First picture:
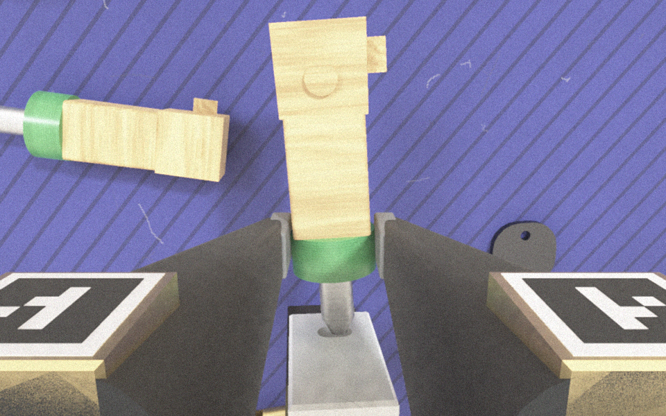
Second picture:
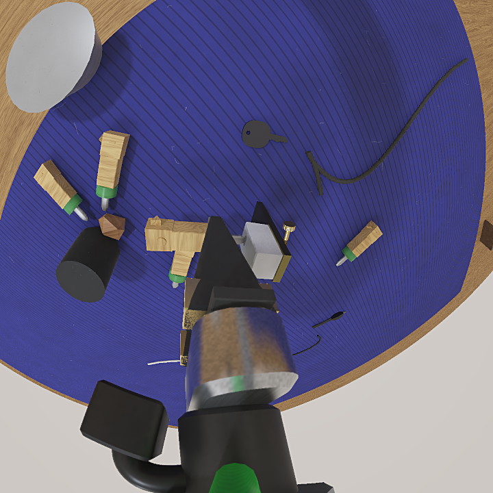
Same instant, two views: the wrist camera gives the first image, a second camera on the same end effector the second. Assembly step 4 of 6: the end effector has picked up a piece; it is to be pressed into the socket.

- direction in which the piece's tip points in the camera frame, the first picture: [0.06, 0.97, 0.25]
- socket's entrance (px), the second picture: (244,240)
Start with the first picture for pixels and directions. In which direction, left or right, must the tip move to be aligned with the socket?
left
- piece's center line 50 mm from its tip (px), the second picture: (183,236)
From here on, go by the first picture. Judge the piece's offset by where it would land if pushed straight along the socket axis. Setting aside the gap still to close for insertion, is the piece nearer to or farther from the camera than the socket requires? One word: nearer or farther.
nearer
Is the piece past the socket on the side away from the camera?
No
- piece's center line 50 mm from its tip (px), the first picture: (326,148)
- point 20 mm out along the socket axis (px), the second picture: (221,237)
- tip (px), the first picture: (339,332)
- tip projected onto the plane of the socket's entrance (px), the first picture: (339,333)
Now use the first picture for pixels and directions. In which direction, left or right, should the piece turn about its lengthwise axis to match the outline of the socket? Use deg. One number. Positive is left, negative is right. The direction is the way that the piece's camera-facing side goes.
-5
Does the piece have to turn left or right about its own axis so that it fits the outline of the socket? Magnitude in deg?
right, 5°
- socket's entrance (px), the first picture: (334,331)
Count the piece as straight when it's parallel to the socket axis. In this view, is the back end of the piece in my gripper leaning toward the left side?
Yes
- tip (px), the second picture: (245,240)
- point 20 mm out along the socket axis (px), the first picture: (334,262)
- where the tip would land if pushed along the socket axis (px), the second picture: (245,240)
